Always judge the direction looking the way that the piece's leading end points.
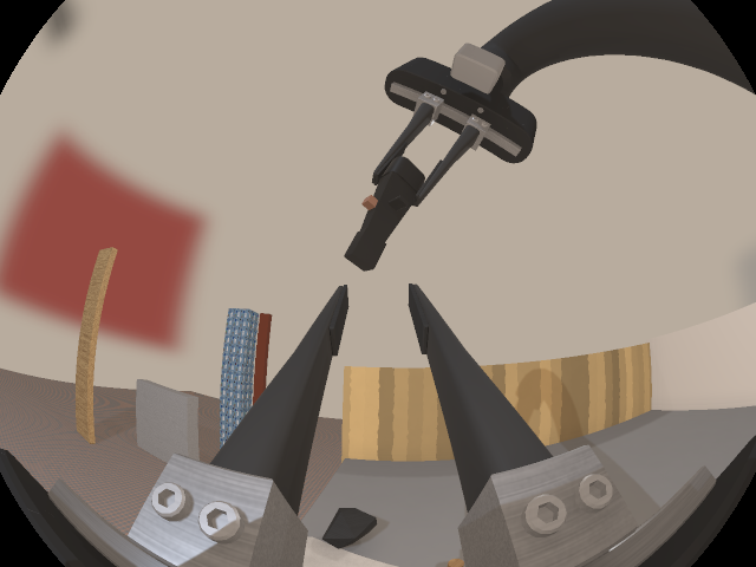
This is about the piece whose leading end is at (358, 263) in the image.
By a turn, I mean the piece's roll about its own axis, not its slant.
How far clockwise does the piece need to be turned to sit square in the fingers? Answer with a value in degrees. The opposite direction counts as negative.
30
